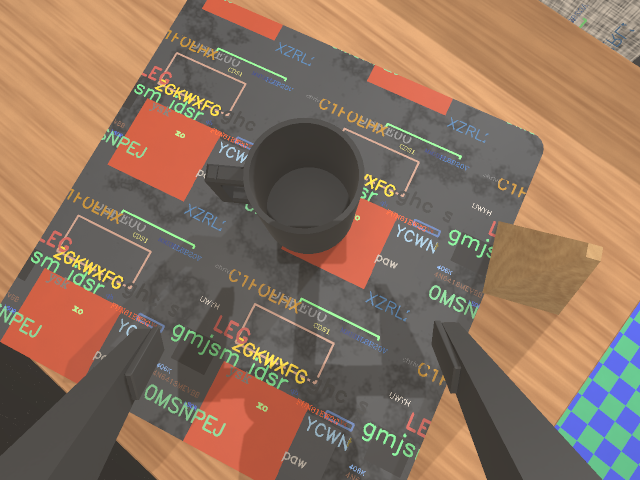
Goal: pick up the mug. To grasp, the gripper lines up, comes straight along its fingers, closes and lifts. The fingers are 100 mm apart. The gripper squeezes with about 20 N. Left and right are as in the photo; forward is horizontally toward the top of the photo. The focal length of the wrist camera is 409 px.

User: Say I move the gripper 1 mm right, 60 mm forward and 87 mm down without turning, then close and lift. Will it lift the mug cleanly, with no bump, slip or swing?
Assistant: No.

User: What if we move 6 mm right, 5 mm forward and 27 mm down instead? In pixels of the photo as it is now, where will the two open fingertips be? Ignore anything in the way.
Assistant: (201, 322) and (430, 317)

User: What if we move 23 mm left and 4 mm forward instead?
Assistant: (101, 327) and (369, 321)
